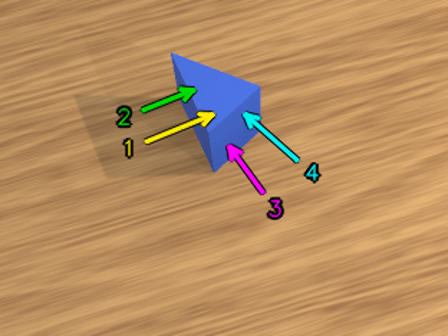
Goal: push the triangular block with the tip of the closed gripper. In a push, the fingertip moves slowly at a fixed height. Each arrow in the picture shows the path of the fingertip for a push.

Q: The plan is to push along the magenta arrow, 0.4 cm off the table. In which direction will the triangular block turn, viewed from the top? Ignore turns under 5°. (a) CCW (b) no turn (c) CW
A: b
